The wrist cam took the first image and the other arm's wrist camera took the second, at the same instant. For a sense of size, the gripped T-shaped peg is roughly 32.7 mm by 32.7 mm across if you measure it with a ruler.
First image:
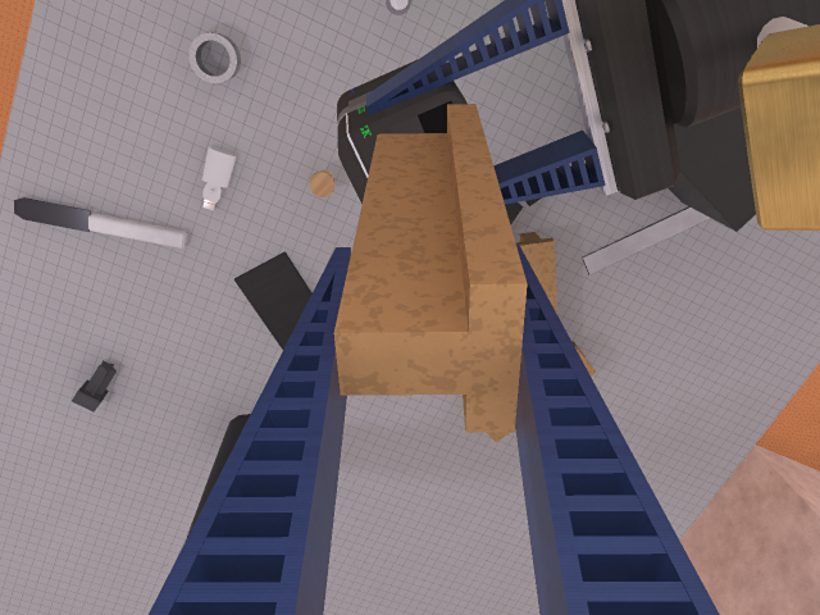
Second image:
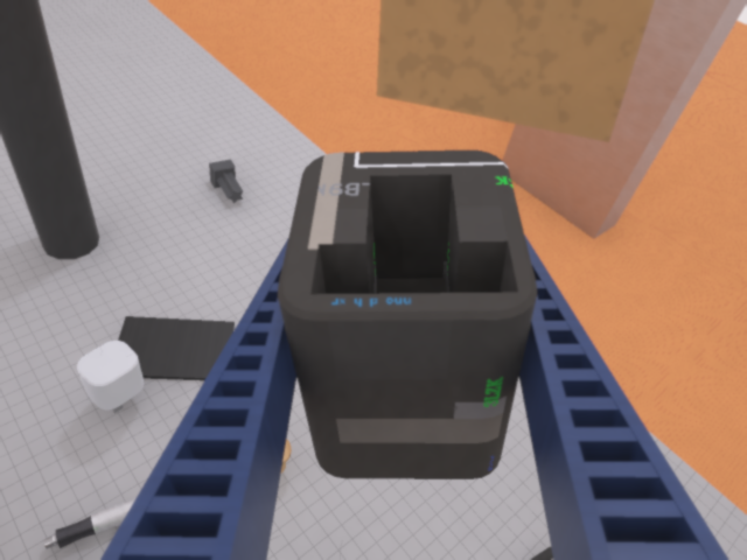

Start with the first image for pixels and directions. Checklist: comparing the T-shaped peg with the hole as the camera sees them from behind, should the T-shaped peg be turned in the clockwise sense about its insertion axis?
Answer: No
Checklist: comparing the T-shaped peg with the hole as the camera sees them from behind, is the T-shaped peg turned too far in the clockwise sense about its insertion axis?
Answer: Yes
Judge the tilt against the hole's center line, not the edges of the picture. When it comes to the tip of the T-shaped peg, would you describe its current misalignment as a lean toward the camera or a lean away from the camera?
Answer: Away
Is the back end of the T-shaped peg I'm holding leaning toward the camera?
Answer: Yes.
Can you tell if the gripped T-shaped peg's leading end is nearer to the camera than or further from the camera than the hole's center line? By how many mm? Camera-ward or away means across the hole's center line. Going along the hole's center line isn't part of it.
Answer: 15.8 mm nearer
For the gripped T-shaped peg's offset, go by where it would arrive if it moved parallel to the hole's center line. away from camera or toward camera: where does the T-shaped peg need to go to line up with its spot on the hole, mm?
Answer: away from camera, 15.8 mm
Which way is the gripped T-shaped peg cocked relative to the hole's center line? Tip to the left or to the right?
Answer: Right
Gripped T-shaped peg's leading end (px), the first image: (426, 153)
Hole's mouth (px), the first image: (423, 162)
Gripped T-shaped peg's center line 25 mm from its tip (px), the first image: (426, 179)
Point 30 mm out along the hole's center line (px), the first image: (433, 193)
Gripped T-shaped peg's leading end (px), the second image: (511, 80)
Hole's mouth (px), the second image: (412, 227)
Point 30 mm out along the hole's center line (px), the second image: (412, 87)
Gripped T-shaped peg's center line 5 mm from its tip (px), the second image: (517, 48)
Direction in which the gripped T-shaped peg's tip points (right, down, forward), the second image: [-0.04, 0.78, 0.63]
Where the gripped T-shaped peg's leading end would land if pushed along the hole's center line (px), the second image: (491, 235)
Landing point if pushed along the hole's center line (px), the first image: (415, 124)
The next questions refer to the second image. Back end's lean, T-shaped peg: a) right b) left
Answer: a
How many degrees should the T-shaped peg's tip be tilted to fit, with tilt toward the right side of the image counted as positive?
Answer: 4.1°
